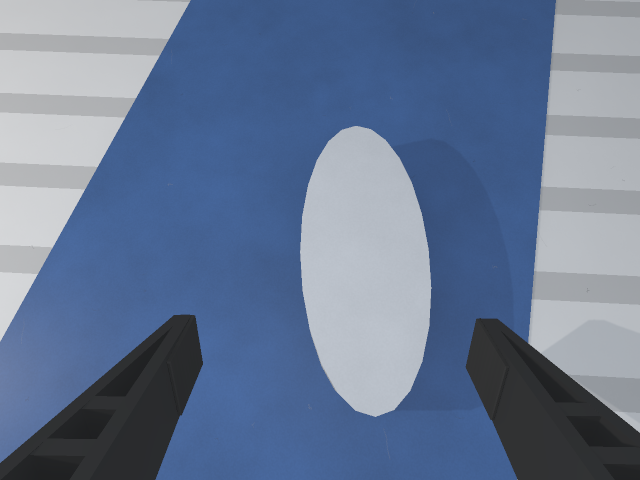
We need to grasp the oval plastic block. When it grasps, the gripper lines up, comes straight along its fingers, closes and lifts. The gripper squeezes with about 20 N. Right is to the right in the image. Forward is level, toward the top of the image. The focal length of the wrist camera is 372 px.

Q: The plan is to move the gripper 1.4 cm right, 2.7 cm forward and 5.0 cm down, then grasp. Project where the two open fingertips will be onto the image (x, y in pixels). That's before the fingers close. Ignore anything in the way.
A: (279, 282) and (448, 284)

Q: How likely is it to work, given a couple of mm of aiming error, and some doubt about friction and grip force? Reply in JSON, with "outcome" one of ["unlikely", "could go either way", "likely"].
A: {"outcome": "could go either way"}

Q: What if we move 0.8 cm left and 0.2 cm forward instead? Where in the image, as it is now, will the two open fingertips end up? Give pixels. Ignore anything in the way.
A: (169, 333) and (438, 336)

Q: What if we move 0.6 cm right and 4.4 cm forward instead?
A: (237, 183) and (470, 185)
